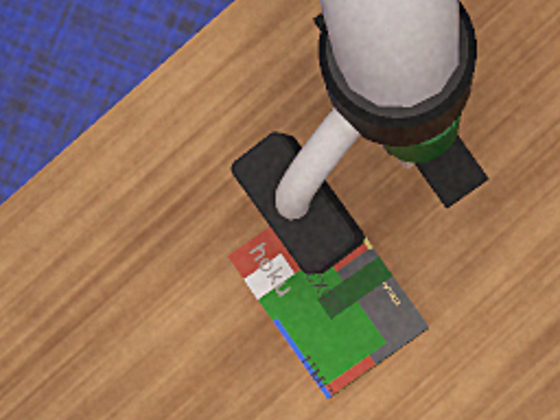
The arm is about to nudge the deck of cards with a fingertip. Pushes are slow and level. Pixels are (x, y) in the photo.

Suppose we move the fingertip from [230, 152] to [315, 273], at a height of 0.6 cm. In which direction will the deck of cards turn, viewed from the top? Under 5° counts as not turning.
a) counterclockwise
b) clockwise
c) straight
c
